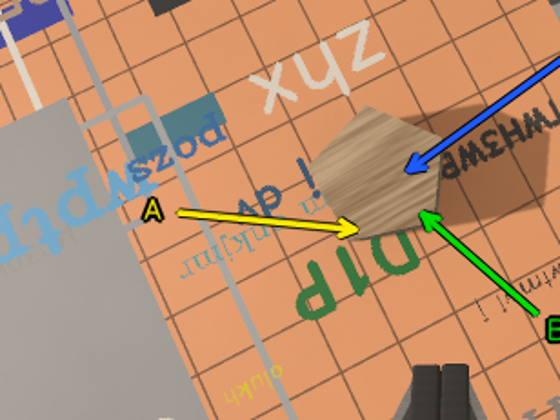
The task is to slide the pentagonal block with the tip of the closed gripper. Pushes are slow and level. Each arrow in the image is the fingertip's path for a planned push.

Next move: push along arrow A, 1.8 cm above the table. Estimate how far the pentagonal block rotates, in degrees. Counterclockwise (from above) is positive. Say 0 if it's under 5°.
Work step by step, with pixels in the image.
The push goes from (179, 212) to (355, 229).
In the image, it goes mostly right.
The center of mass is at (385, 178). Projected to the push's height, it's at (381, 175).
The push's line passes below the center of mass.
Pushing right, below the center of mass, turns it counterclockwise.
Answer: 25
